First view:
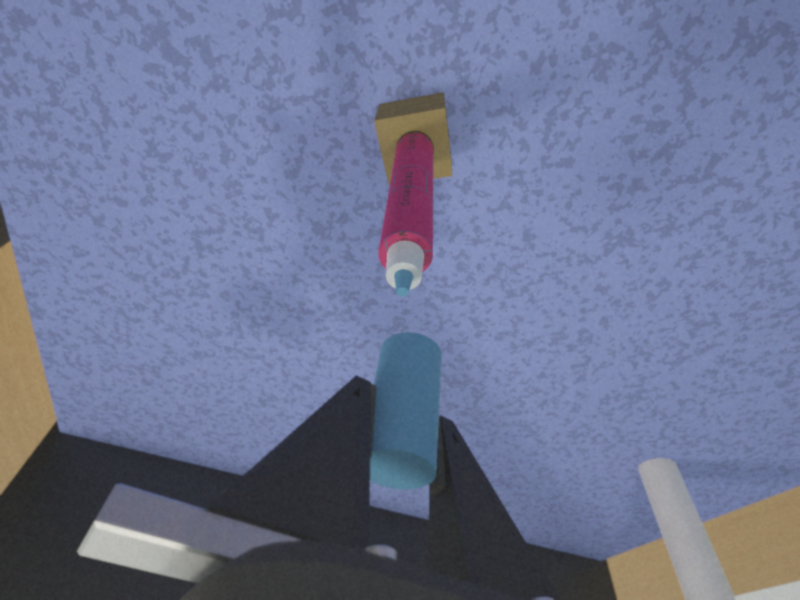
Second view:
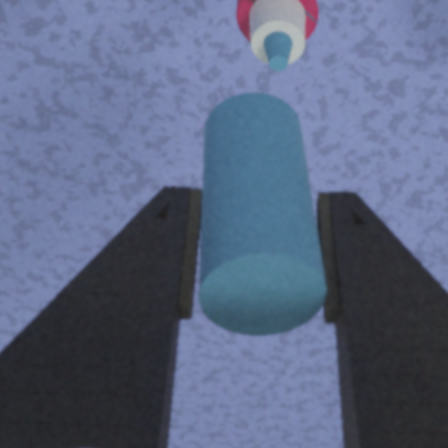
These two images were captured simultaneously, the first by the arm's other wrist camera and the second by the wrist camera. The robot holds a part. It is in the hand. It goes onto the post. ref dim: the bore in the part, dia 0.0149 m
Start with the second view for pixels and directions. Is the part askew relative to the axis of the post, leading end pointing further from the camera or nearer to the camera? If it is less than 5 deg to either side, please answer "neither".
neither

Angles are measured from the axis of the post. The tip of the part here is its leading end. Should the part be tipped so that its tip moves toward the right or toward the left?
Its tip should move toward the right.

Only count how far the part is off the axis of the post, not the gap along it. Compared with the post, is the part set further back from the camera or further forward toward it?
Further forward

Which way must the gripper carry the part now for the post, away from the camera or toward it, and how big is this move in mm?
Away from the camera, 0.9 mm.

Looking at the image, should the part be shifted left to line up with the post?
No

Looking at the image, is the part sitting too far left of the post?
Yes

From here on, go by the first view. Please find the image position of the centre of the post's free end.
(402, 291)

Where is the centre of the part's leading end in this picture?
(411, 353)

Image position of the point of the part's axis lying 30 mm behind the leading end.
(400, 441)

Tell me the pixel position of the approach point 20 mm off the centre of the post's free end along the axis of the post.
(398, 334)

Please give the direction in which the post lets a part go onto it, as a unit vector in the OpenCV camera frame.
[0.06, -0.67, 0.74]

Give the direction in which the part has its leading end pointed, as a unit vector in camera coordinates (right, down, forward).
[0.11, -0.64, 0.76]

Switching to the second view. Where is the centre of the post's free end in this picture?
(278, 63)

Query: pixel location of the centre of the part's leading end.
(252, 130)

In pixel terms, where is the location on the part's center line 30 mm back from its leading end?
(260, 255)

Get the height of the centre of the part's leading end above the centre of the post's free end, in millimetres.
24.1 mm

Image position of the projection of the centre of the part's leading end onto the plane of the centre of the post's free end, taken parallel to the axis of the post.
(254, 60)

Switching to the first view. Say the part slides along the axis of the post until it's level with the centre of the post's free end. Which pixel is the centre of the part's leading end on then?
(413, 300)

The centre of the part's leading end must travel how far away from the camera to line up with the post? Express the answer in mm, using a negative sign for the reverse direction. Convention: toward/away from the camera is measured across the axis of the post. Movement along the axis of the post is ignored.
-3.5

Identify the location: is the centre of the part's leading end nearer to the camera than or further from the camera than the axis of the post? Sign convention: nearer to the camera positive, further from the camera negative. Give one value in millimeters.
-3.5
